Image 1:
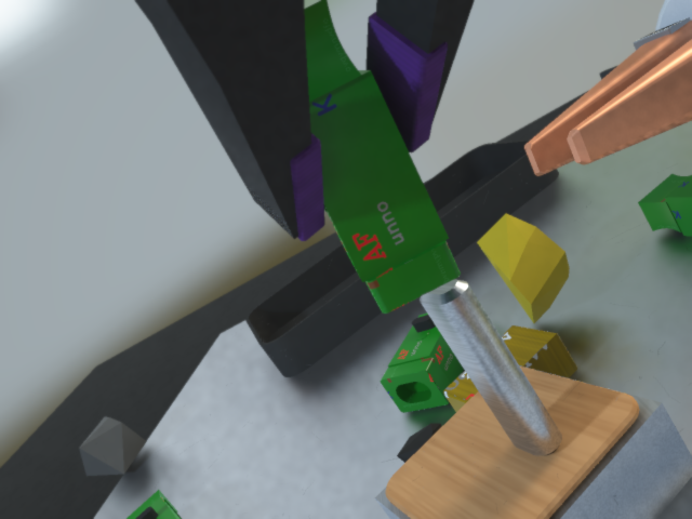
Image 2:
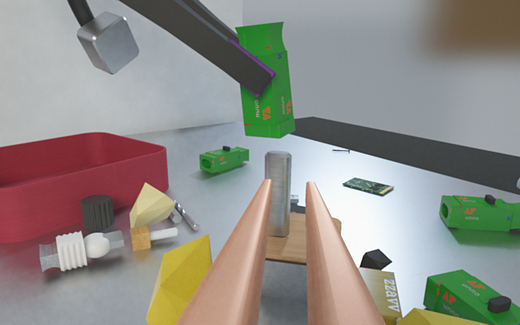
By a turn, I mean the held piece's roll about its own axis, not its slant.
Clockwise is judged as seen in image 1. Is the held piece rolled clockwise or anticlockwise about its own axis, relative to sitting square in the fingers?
Clockwise
